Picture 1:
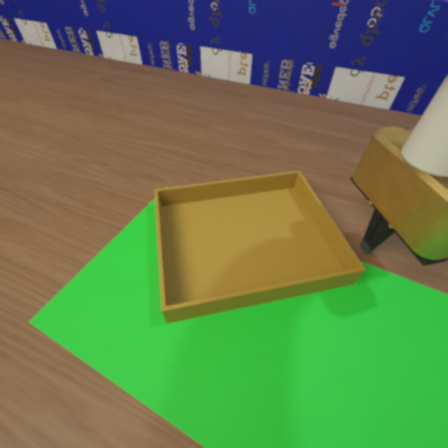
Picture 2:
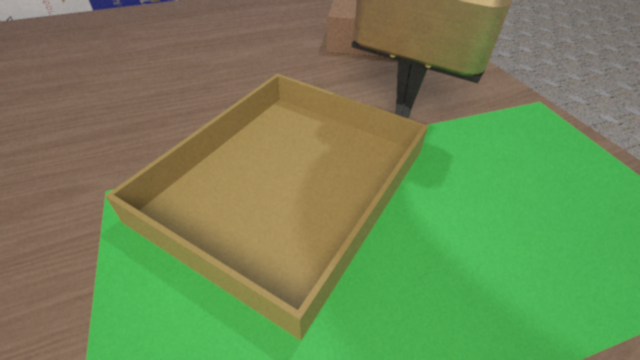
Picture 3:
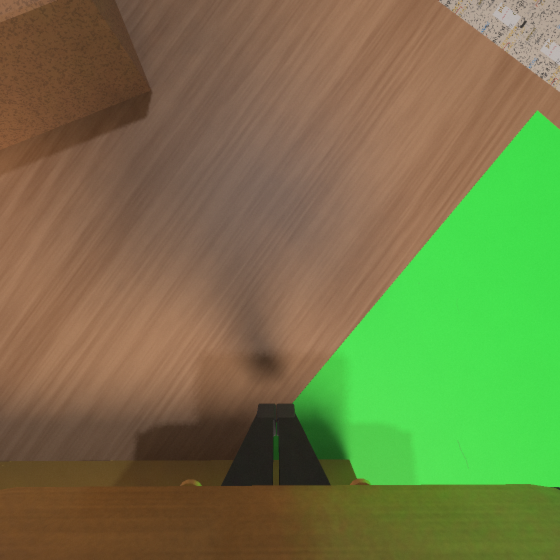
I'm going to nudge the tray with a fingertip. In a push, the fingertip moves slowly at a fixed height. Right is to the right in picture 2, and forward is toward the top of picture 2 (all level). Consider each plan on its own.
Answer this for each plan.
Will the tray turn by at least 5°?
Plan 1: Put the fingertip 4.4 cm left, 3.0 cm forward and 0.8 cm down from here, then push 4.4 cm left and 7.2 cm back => No.
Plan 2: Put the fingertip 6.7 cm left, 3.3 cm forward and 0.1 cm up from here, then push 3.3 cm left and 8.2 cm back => No.
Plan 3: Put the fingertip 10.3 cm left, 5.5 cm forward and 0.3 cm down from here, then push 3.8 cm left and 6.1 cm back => Yes.
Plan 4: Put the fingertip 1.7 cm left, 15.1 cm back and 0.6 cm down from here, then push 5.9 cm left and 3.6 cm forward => No.
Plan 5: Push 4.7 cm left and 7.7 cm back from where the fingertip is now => Yes.
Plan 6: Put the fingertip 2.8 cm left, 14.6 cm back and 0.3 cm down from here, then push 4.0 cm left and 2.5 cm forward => No.
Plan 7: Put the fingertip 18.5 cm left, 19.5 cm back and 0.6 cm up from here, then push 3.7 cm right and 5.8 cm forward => No.
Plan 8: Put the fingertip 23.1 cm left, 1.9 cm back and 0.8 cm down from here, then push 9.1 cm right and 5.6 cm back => No.
